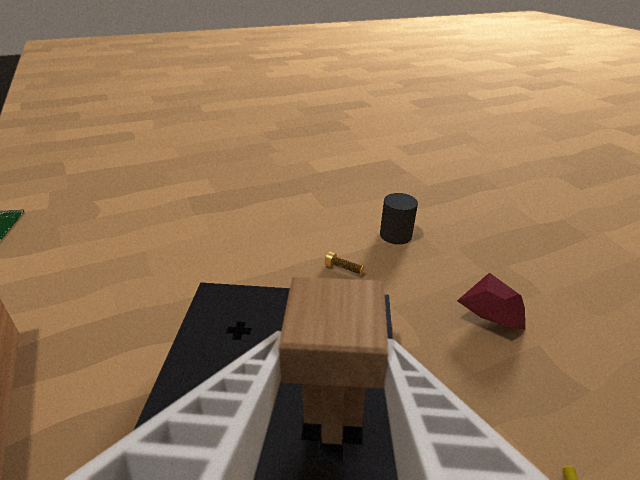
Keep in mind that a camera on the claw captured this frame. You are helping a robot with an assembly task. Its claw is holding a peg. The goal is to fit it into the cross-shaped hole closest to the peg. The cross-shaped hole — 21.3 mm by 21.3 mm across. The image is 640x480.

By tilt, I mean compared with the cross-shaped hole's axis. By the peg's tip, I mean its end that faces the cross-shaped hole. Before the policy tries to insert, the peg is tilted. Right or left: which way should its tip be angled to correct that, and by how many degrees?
Left, 1.5 degrees
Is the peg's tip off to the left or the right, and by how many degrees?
The right, 1.5°
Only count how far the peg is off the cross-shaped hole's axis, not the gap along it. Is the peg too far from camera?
Yes
